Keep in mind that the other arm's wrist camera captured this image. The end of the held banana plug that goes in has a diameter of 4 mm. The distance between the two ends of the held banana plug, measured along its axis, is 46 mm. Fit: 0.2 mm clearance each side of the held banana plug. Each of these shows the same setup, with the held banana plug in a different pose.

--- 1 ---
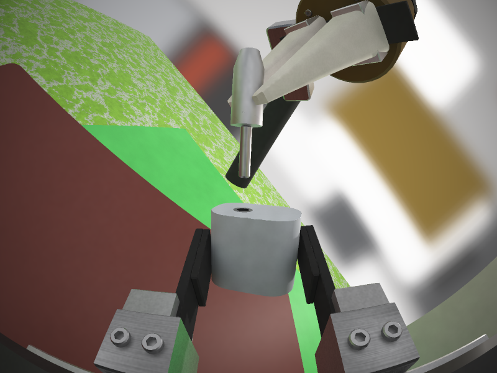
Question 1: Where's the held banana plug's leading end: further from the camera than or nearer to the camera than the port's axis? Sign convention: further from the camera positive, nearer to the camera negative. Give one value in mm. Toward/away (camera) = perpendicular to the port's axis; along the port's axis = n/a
0.0
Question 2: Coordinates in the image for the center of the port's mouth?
(242, 209)

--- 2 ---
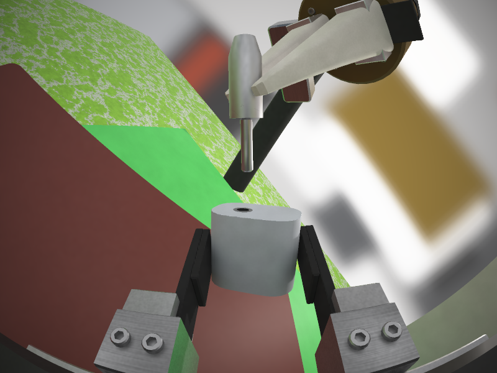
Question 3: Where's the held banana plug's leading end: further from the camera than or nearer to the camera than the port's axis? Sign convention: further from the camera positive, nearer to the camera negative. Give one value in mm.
-1.2
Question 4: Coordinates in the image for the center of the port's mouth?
(242, 209)

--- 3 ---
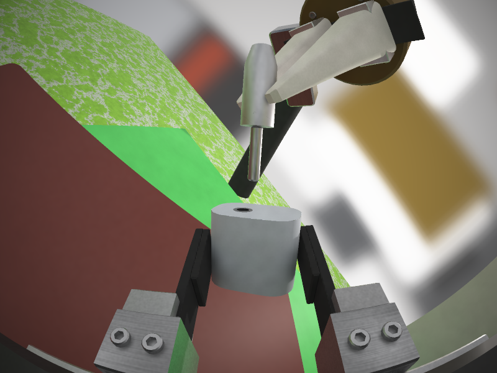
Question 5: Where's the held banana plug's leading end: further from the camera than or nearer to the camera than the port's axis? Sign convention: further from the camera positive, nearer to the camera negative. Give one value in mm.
-3.3
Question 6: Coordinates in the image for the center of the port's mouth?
(242, 209)

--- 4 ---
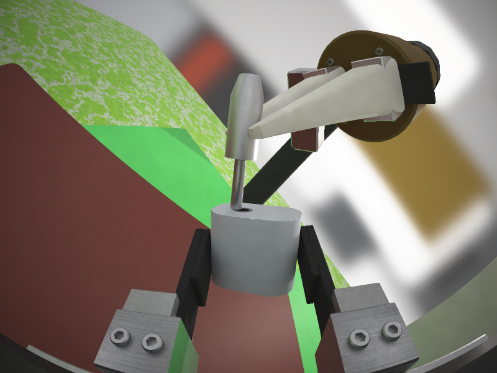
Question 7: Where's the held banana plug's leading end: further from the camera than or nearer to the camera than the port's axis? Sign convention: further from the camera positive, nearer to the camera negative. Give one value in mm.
-0.9
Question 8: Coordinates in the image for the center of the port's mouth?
(242, 209)

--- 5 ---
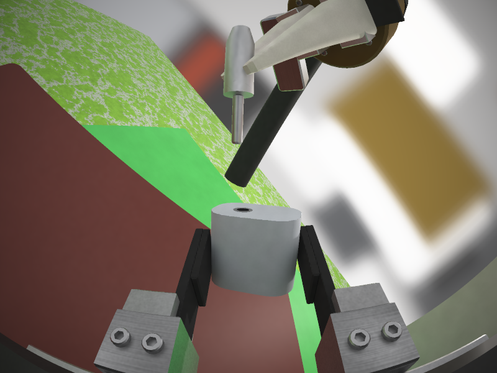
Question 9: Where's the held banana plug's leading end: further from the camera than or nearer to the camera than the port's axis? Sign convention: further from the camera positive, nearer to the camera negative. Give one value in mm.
3.1
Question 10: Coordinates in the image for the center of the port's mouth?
(242, 209)
